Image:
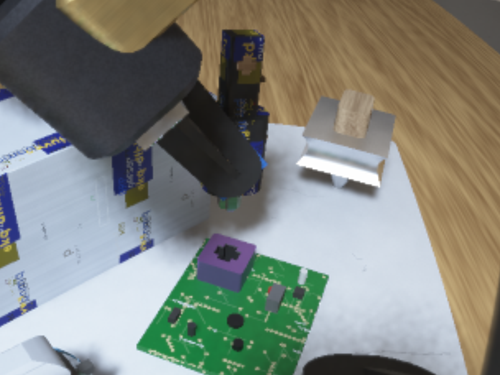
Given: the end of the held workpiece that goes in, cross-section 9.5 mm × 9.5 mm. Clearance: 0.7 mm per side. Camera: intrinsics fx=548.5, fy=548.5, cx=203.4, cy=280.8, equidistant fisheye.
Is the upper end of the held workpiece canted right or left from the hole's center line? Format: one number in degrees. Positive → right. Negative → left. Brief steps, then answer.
Leading end at (228, 206)
50 mm back along its center line: (238, 97)
If it were straight, that would be at (237, 102)
The difference has a component of 0.1 px left
At about 2.6 px/mm, that's 0.1 / 2.6 = 0.0 mm
Its upper end leans asin(0.0 / 50) = 0° that way
Answer: 0
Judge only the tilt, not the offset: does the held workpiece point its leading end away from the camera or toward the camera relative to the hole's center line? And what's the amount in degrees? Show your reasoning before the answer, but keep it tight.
If it were straight, the held workpiece would be seen about 54° from end-on
It's seen about 59° from end-on
Its upper end leans 59 - 54 = 5° away from the camera, so its leading end points toward the camera
Answer: Toward, 5 degrees
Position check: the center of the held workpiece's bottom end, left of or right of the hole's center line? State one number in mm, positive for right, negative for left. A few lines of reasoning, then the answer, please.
Leading end at (228, 206), hole at (227, 252)
Gap along the axis ≈ 26.2 mm
Pushed straight in, it lands at (224, 251)
Its miss has a component of 3.1 px left
Scale that way ≈ 2.16 px/mm
Offset = 3.1 / 2.16 = 1.4 mm
Answer: -1.4
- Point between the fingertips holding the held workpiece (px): (237, 170)
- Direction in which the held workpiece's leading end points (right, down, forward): [-0.05, 0.77, 0.63]
